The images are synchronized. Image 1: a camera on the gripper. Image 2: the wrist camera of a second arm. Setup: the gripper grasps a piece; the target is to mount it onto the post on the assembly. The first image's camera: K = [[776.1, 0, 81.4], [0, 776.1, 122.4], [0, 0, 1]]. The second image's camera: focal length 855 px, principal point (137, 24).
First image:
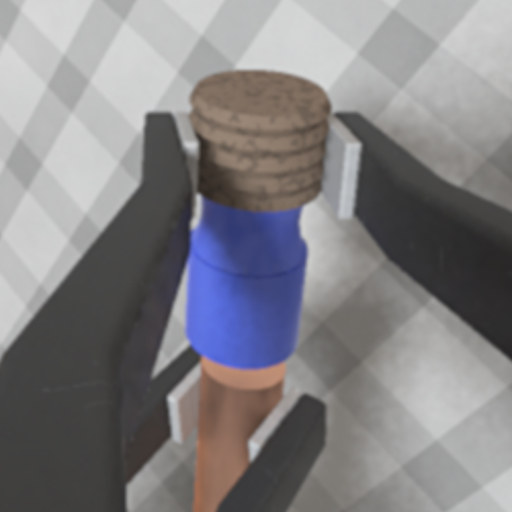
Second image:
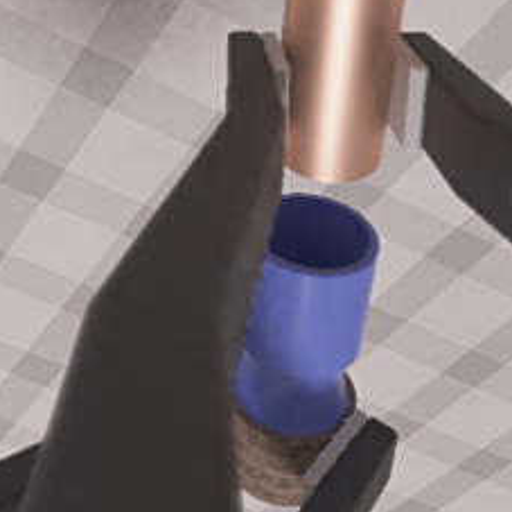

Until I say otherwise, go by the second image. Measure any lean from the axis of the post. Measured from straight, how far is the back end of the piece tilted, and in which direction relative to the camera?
4°, toward the camera

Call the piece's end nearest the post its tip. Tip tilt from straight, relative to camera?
4° away from the camera.

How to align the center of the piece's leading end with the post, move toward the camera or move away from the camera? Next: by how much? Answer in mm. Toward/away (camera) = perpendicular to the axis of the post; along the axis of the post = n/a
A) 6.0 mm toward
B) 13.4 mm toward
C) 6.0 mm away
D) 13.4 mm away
C

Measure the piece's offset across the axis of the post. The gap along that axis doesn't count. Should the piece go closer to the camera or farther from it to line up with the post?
Farther

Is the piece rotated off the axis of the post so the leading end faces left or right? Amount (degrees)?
Right, 2°

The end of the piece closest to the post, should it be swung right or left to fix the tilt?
It should be swung left.
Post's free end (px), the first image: (243, 362)
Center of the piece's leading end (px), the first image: (240, 332)
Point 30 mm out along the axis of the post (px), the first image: (253, 219)
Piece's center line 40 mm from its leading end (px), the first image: (257, 126)
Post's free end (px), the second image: (326, 149)
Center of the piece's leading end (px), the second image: (311, 231)
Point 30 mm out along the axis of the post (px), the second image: (310, 300)
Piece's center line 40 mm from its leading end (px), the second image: (282, 427)
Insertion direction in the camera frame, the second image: [-0.01, -0.89, -0.46]
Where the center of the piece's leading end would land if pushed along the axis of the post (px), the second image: (317, 173)
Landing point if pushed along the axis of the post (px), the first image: (237, 381)

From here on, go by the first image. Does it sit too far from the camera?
No.

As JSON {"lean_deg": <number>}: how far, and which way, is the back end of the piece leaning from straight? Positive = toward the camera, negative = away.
{"lean_deg": 4}

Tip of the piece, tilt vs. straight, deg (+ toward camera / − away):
-4°
